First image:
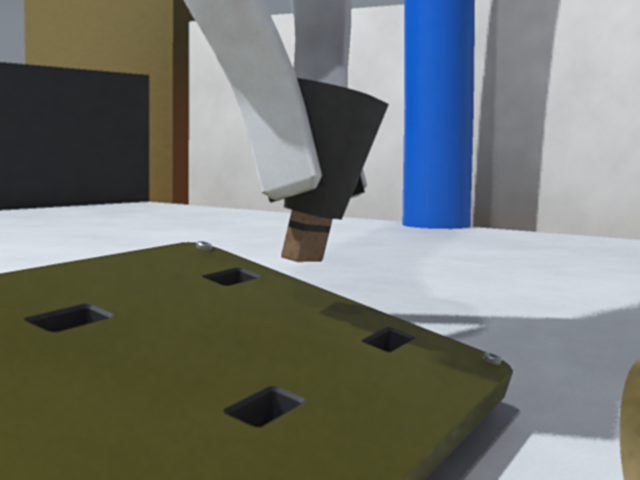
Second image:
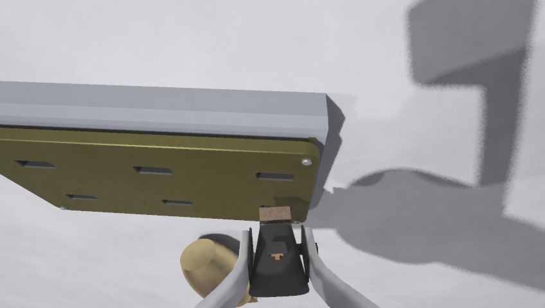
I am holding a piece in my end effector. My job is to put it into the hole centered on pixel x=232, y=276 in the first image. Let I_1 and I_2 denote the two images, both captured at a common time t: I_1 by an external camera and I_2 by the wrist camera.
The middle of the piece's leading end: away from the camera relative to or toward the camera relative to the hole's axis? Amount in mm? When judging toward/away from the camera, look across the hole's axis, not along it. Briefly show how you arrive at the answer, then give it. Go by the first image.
The first image: tip at (302, 260), hole at (232, 276)
The second image: tip at (274, 208), hole at (275, 177)
Let g be the gap along the axis, d the offset away from the first image's camera, and s the offset to the right in the first image
s ≈ 14.4 mm
In the first image it looks 7.4 mm out along the axis: 0.96 g + 0.27 d - 0.01 s = 7.4
In the second image it looks 0.8 mm across the axis (right is positive): 0.89 d + 0.45 s = 0.8
Solving: g = 9.7 mm, d = -6.4 mm
So: toward, 6.4 mm
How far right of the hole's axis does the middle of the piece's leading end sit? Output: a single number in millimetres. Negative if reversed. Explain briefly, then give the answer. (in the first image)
Tip at (302, 260), hole at (232, 276)
Gap along the axis ≈ 9.6 mm
Pushed straight in, it lands at (291, 299)
Its miss has a component of 62.6 px right
Scale that way ≈ 4.34 px/mm
Offset = 62.6 / 4.34 = 14.4 mm
So: 14.4
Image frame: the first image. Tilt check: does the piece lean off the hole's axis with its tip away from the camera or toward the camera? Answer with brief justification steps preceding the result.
If it were straight, the piece would be seen about 76° from end-on
It's seen about 84° from end-on
Its tail end leans 84 - 76 = 8° away from the camera, so its tip points toward the camera
So: toward
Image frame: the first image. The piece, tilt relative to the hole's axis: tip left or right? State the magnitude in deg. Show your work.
Tip at (302, 260)
30 mm back along its center line: (333, 129)
If it were straight, that would be at (337, 131)
The difference has a component of 3.9 px left
At about 4.52 px/mm, that's 3.9 / 4.52 = 0.9 mm
Its tail end leans asin(0.9 / 30) = 2° that way, so its tip points right
So: right, 2 degrees
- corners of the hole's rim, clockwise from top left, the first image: (203, 276), (239, 268), (260, 276), (225, 285)
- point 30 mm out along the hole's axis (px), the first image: (264, 152)
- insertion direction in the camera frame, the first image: [-0.26, 0.94, 0.21]
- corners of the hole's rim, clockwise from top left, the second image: (256, 173), (293, 175), (293, 180), (257, 178)
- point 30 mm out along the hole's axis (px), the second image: (270, 241)
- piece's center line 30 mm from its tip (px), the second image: (278, 271)
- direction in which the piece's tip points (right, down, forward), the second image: [-0.04, -0.81, 0.59]
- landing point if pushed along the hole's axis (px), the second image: (275, 190)
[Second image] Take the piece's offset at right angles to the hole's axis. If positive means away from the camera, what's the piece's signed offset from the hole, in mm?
+15.7 mm
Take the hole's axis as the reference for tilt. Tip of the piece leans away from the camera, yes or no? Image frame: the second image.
Yes
